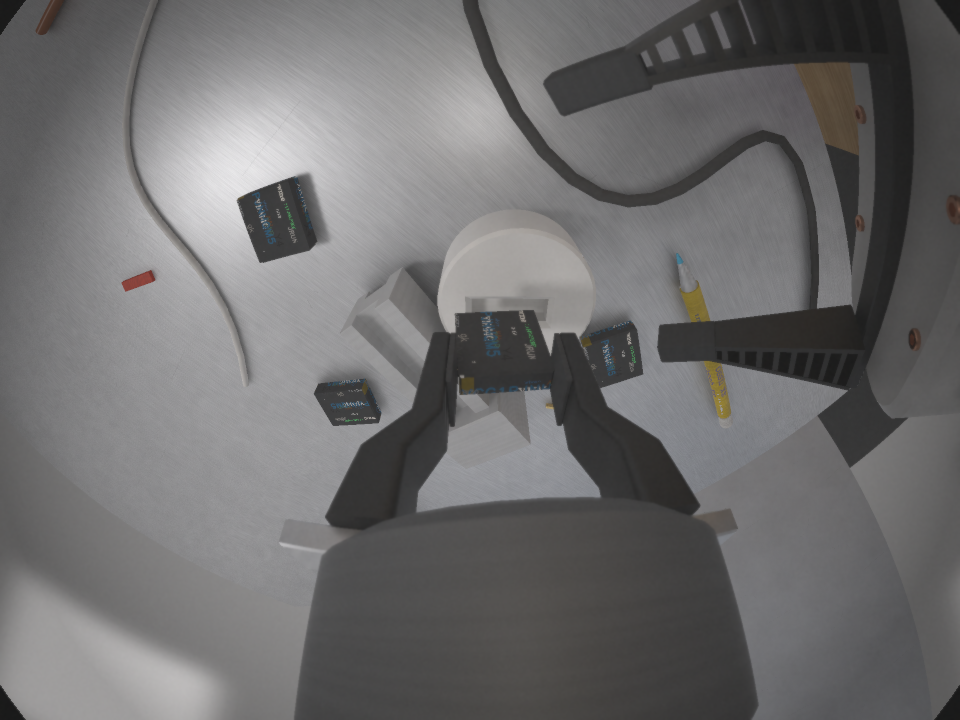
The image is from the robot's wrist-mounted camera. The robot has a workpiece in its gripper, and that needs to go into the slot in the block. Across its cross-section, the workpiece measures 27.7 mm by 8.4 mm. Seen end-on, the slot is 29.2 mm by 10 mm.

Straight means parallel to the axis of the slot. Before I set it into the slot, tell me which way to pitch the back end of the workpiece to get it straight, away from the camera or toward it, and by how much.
Toward the camera by 2.4°

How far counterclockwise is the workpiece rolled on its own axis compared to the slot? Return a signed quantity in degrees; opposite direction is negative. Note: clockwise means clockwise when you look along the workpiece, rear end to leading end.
0.0

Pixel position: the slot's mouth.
(509, 312)

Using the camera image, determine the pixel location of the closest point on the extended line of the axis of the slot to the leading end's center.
(511, 324)

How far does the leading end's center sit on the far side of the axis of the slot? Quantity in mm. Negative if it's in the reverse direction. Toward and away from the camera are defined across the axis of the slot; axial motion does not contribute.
-2.5

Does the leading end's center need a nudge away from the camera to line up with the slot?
yes

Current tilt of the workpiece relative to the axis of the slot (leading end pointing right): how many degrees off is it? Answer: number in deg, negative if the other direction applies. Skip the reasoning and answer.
-4.8

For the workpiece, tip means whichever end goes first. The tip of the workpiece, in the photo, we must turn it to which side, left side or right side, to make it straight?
right

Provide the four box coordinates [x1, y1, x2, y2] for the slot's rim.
[470, 301, 549, 324]

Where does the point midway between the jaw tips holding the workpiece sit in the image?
(504, 355)

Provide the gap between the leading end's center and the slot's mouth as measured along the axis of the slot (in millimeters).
8.0 mm

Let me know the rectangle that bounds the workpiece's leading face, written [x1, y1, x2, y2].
[456, 310, 531, 329]

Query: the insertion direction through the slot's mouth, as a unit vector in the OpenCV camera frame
[0.00, -0.63, 0.77]

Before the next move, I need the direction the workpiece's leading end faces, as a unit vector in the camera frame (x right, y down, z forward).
[-0.09, -0.65, 0.75]

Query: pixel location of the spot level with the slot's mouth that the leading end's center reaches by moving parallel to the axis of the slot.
(493, 308)
